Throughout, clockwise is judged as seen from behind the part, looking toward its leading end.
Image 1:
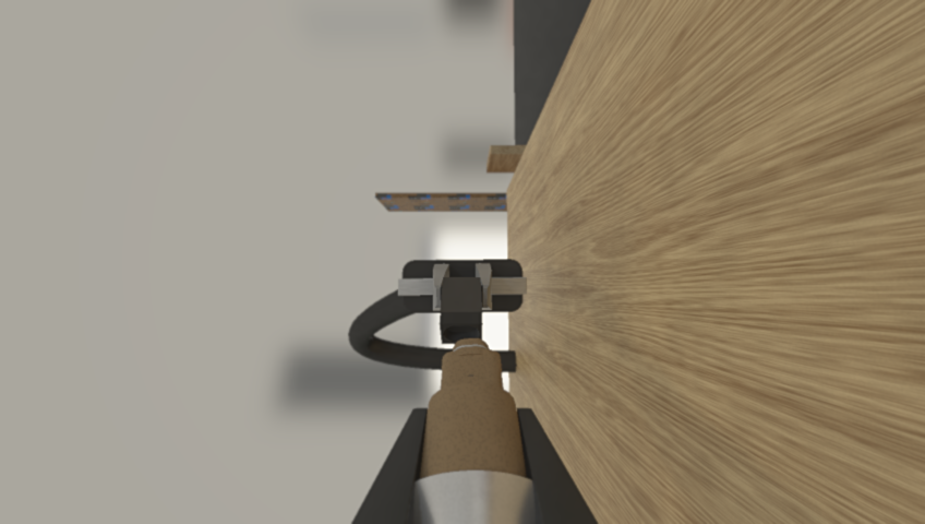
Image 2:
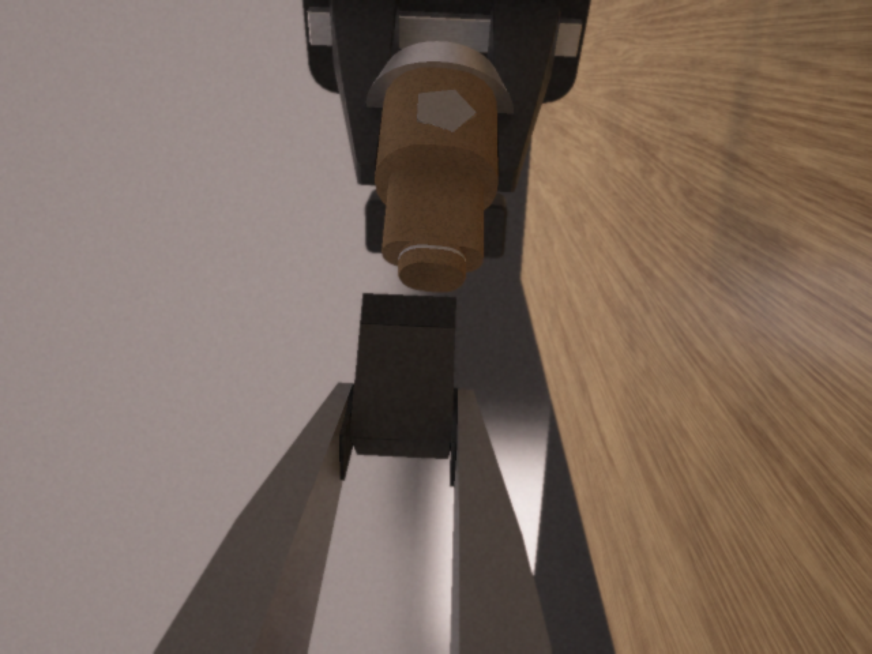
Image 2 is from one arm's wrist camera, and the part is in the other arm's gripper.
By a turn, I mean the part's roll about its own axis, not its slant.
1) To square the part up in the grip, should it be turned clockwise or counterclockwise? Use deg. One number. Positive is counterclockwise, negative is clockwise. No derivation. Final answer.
-4
